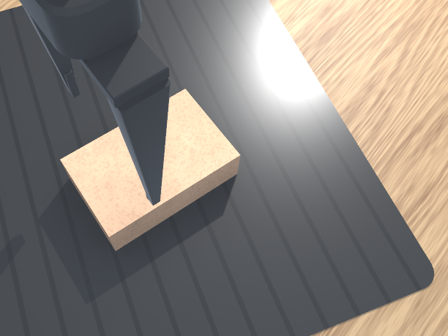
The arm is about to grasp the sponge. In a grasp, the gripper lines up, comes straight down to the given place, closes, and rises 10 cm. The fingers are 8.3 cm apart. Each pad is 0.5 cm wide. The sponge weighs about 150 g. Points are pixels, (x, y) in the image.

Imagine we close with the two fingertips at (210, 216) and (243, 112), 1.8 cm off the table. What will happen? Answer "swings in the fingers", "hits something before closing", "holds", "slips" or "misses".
slips
